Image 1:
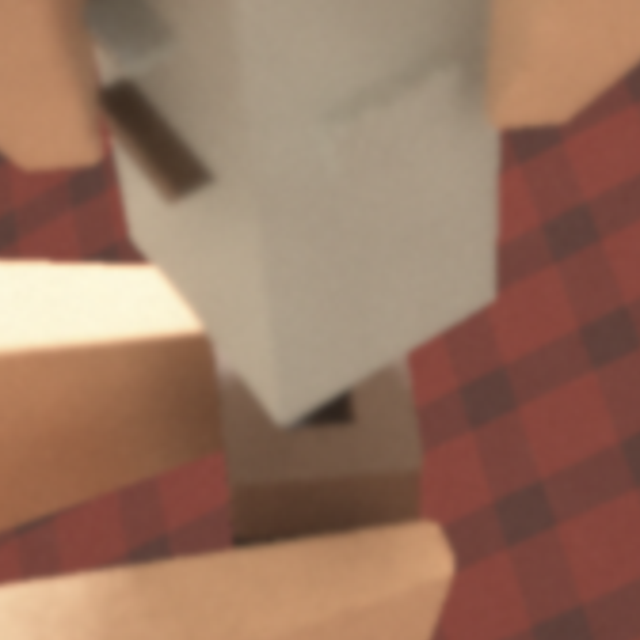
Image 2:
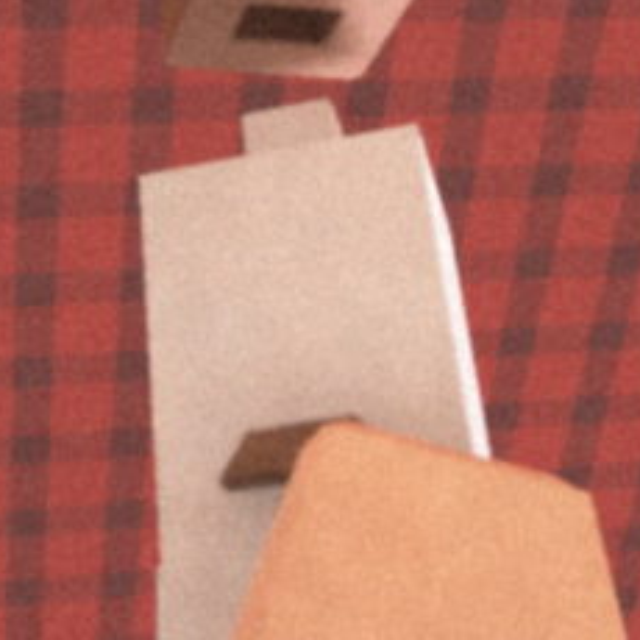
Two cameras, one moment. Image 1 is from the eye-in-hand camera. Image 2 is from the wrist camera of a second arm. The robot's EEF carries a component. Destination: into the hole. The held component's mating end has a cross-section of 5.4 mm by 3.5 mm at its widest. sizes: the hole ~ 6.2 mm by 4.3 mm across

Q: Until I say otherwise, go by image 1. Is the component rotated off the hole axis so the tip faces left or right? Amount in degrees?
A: 2° right
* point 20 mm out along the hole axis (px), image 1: (308, 182)
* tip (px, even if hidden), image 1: (313, 325)
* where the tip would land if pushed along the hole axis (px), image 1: (315, 386)
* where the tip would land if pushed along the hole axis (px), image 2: (281, 26)
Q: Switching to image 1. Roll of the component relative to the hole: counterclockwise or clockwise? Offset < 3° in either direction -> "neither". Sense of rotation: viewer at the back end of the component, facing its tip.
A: counterclockwise
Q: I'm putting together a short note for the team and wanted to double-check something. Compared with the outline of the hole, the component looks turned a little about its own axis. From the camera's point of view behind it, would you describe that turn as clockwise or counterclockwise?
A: Counterclockwise
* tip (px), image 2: (291, 119)
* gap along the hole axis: 6.7 mm
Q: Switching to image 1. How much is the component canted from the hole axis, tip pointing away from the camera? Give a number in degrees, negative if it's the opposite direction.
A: 0
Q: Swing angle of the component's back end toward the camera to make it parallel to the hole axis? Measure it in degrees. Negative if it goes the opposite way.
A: 0
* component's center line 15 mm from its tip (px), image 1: (300, 170)
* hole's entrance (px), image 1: (314, 381)
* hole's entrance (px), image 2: (287, 27)
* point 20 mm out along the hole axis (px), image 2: (320, 328)
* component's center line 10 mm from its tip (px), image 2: (309, 270)
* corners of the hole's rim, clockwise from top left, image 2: (249, 5), (343, 12), (323, 47), (231, 41)
